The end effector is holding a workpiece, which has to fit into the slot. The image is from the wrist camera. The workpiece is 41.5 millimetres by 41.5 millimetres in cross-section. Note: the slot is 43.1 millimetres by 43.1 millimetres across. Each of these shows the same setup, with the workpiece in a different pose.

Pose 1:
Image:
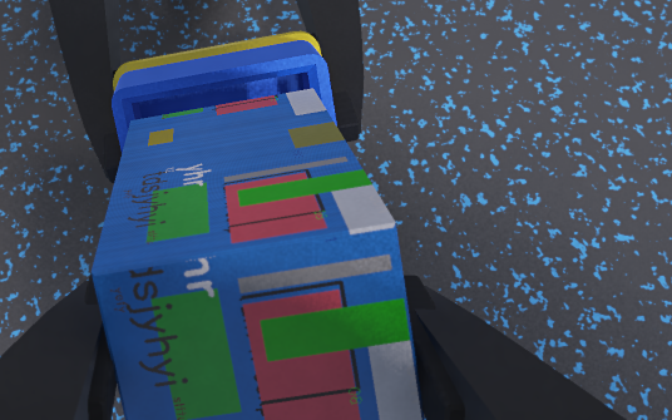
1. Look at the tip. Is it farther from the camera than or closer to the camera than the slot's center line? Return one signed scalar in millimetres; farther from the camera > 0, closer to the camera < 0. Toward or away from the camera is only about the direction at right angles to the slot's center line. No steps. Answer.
-0.5

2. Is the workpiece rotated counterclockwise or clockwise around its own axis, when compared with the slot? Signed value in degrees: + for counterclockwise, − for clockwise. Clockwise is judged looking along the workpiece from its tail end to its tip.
0

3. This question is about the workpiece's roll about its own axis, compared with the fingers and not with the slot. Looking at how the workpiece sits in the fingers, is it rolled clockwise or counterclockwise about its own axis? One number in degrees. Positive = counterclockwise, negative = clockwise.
+11
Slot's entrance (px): [234, 173]
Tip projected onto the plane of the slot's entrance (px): [234, 172]
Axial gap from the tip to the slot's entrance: 11.2 mm

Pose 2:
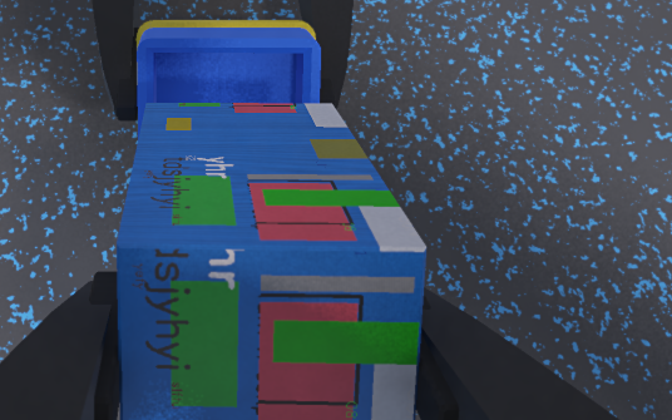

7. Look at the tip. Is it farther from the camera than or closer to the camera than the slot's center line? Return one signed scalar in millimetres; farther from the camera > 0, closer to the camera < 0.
0.0

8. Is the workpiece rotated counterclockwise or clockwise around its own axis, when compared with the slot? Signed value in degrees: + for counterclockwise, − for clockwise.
0

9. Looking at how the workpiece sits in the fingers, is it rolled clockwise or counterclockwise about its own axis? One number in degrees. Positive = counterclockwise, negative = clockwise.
0
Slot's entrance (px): [227, 126]
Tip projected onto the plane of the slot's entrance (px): [227, 126]
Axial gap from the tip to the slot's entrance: 47.3 mm

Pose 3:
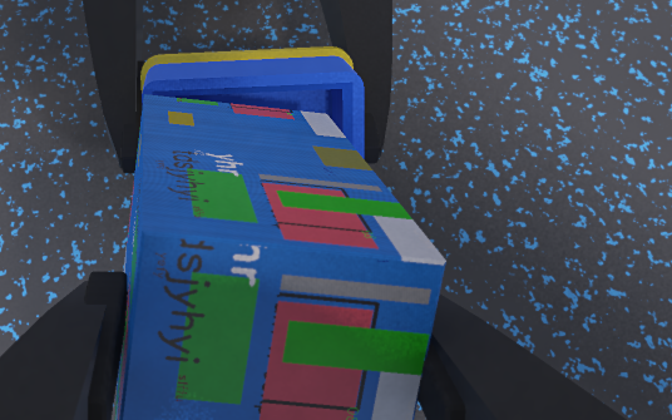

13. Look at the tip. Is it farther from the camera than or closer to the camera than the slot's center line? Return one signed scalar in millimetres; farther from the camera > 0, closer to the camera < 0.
-2.8

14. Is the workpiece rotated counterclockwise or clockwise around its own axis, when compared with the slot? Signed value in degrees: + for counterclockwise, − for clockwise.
-10

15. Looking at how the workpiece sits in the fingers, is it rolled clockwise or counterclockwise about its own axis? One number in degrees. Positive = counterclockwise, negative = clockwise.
-7
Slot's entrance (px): [255, 181]
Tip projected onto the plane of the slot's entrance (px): [221, 175]
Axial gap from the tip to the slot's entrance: 9.4 mm

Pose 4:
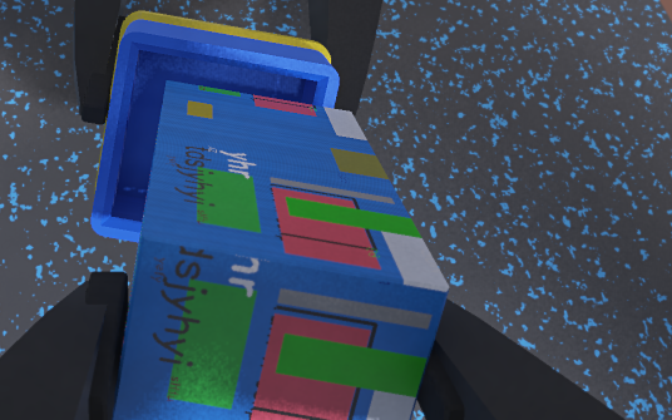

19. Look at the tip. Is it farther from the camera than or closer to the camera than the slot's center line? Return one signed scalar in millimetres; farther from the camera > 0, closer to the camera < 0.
+3.8

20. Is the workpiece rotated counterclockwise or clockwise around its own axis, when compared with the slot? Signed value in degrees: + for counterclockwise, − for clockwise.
0

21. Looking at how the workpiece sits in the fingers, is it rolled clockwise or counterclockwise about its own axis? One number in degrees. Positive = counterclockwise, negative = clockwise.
-10
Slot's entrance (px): [211, 153]
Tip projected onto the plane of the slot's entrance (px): [238, 165]
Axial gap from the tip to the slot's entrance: 9.4 mm
